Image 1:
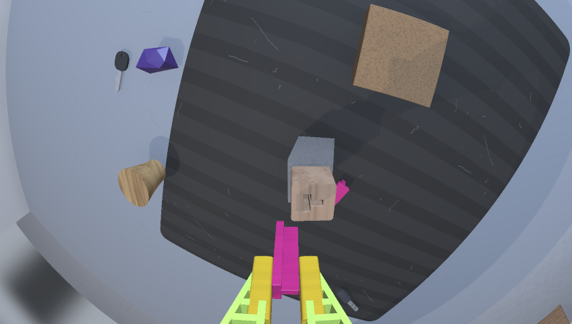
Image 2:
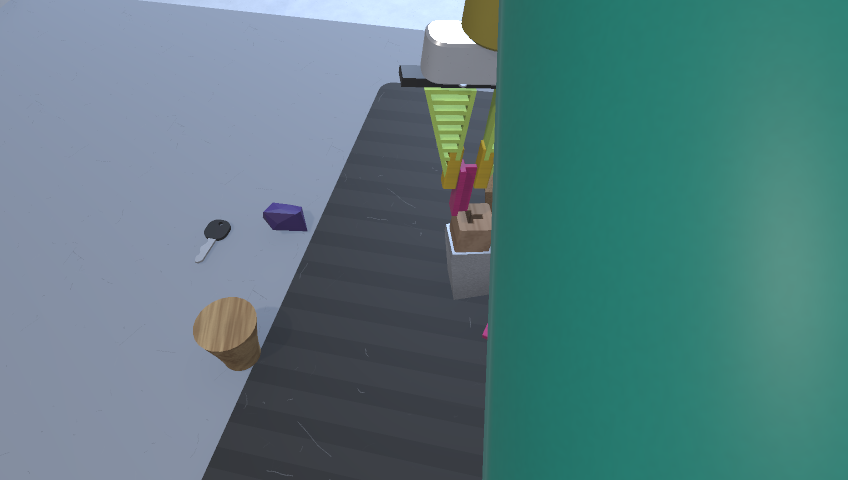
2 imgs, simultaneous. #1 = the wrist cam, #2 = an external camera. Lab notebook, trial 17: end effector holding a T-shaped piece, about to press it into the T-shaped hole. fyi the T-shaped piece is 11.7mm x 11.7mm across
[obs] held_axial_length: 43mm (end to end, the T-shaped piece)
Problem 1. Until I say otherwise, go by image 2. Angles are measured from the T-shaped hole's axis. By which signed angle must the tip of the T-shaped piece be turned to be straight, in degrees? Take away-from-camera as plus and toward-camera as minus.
-2°
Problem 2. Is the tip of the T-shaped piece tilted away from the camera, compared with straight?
Yes
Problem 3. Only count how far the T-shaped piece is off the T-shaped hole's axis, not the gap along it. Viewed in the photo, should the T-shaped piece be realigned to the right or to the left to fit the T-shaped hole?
Right
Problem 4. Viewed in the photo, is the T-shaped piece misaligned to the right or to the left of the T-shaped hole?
Left
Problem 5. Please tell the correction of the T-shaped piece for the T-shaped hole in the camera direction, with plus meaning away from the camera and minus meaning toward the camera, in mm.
+12.0 mm
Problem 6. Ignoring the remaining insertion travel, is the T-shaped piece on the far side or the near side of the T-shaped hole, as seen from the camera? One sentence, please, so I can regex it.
It is on the near side.
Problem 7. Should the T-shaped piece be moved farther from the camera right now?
Yes
